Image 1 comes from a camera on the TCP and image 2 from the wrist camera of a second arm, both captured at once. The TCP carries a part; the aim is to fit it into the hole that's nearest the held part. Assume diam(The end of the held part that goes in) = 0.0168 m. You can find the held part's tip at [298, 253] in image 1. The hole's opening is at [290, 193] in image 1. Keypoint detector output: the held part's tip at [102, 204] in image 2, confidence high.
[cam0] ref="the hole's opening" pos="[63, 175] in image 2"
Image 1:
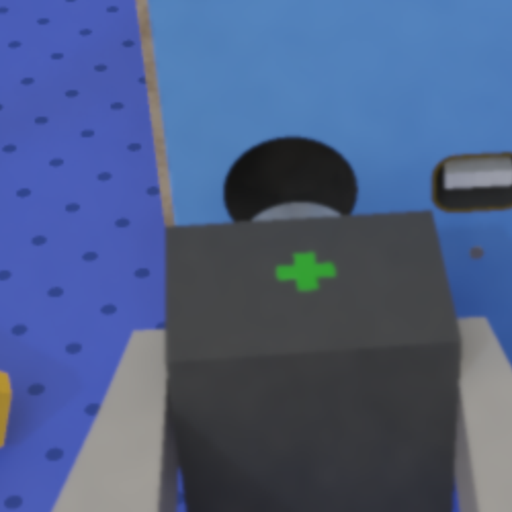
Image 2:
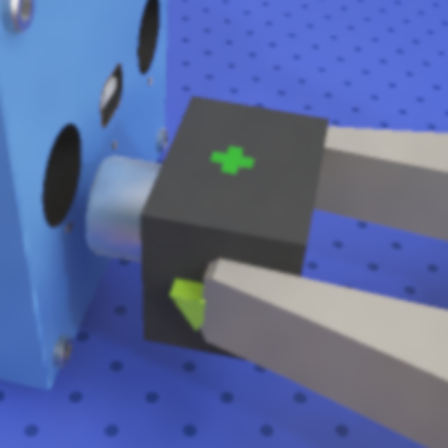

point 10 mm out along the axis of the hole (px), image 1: [295, 240]
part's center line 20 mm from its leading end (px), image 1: [309, 356]
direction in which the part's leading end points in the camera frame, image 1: [-0.12, -0.68, 0.72]
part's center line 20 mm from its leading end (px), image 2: [217, 225]
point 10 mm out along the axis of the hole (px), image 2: [121, 187]
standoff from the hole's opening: 0.63 cm
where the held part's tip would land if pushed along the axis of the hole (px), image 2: [66, 196]
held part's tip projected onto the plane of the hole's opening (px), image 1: [295, 223]
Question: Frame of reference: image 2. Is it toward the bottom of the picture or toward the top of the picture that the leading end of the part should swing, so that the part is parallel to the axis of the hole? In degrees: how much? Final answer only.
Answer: 1 deg up
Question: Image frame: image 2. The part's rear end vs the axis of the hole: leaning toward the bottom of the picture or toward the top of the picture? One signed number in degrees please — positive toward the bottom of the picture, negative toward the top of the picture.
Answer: -1
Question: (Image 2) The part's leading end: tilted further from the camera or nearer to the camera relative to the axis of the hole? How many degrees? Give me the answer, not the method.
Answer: 0 deg
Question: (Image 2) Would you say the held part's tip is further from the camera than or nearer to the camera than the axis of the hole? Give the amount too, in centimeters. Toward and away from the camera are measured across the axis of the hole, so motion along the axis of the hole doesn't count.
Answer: 0.36 cm further
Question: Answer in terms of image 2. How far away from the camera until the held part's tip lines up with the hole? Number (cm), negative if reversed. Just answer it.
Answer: -0.36
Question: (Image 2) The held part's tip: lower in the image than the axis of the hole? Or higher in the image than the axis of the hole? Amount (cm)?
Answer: 0.34 cm lower
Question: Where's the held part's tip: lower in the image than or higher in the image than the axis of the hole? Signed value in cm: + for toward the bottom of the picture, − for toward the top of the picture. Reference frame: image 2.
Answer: 0.34
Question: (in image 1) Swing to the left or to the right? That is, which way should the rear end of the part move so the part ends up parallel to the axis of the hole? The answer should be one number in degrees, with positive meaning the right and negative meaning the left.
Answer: -1
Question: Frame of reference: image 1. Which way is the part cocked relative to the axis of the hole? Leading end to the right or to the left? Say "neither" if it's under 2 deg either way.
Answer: neither
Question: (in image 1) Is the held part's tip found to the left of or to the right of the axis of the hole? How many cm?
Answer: 0.02 cm right
